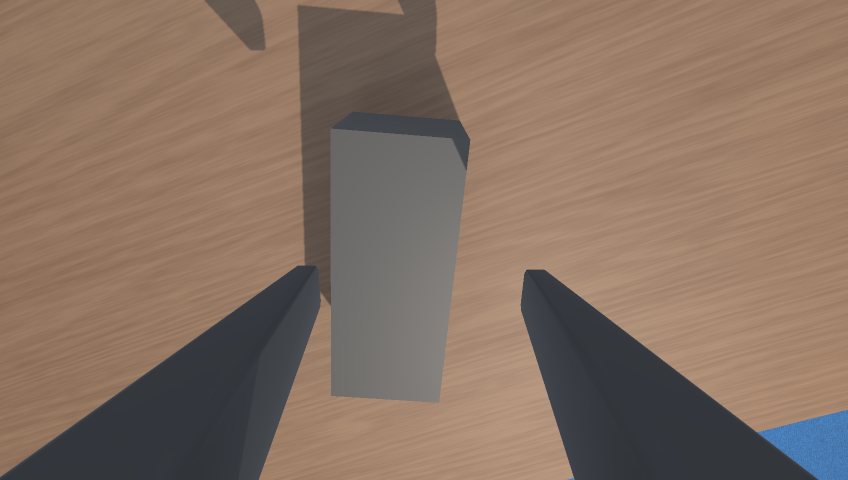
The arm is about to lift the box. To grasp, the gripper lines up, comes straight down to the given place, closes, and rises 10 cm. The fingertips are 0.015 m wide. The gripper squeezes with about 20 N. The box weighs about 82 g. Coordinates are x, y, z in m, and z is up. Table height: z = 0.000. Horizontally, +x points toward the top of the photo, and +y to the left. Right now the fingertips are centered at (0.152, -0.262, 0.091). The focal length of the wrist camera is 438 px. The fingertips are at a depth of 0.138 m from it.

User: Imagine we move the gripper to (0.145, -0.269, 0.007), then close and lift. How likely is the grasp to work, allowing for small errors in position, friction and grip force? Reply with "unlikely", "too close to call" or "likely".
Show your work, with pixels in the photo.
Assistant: Open fingertips: (370, 216) and (498, 219)
Their height above the table: 0.007 m
Way in: a finger hits the box at (356, 240).
Answer: unlikely
